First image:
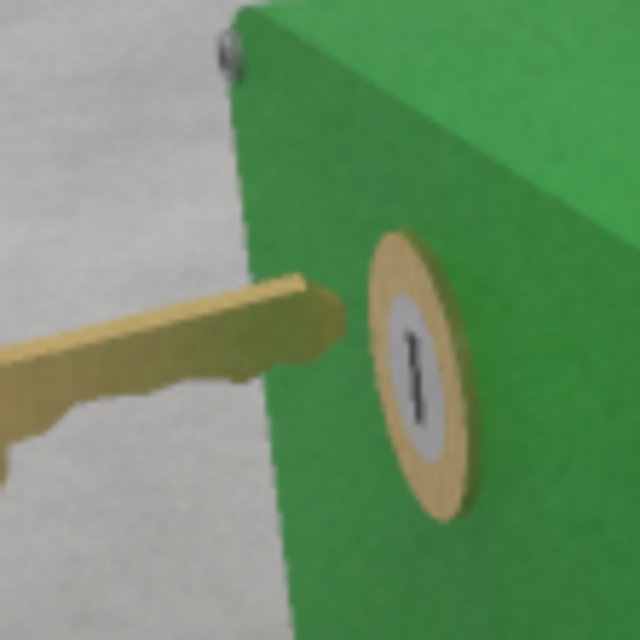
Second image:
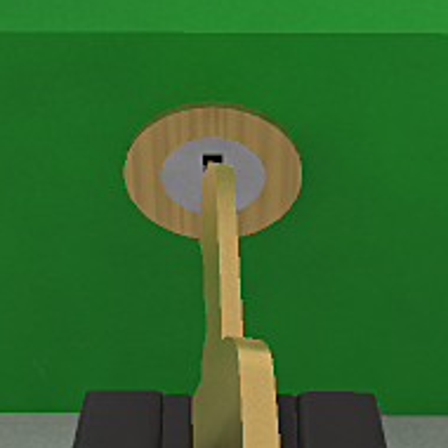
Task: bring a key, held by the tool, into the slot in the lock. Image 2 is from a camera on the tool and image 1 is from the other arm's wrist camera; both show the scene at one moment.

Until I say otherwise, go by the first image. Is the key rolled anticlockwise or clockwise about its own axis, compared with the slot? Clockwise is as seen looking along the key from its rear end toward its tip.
Clockwise

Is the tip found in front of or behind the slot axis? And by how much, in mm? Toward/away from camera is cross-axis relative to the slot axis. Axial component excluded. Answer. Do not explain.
In front, 2.4 mm

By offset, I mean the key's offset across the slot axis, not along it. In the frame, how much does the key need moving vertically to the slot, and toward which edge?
6.0 mm, toward the bottom edge

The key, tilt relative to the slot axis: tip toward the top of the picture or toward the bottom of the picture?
Up

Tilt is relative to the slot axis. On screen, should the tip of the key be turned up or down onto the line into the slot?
down
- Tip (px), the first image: (341, 312)
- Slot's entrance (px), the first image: (416, 378)
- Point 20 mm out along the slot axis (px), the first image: (173, 426)
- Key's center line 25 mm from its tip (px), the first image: (32, 390)
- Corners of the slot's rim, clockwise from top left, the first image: (407, 327), (416, 335), (425, 428), (416, 420)
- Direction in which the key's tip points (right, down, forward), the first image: [0.91, -0.28, 0.30]
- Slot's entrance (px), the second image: (213, 176)
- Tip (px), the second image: (215, 169)
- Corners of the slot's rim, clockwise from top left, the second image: (203, 154), (222, 154), (222, 198), (203, 198)
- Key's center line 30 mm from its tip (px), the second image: (222, 391)
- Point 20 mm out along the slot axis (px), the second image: (209, 299)
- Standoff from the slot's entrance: 5.7 mm
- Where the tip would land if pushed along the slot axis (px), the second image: (215, 138)
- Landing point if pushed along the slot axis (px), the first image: (410, 299)
